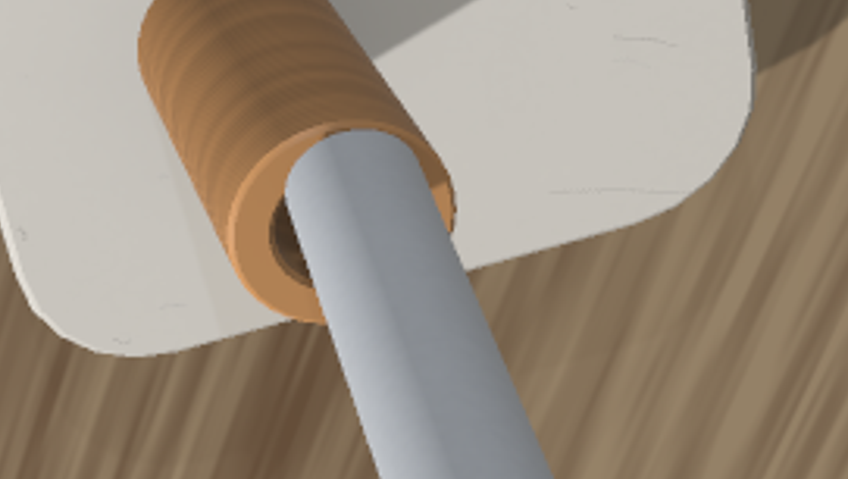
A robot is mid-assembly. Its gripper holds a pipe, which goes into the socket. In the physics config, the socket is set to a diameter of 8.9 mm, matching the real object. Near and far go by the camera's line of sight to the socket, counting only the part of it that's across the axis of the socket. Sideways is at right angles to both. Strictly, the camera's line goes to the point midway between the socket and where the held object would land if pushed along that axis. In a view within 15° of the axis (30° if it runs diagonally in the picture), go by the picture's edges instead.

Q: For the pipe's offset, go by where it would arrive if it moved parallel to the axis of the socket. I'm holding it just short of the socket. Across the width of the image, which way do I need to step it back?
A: To the left.
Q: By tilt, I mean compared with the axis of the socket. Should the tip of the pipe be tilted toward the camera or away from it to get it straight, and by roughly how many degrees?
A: Away from the camera, 6.3°
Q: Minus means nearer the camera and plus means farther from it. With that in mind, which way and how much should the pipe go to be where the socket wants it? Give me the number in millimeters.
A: +4 mm
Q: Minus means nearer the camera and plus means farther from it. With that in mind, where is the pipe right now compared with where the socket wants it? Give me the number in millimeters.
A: -4 mm
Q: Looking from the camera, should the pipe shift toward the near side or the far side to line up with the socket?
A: Far side
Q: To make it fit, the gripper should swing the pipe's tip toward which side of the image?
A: Left
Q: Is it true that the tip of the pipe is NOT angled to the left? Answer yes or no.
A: yes
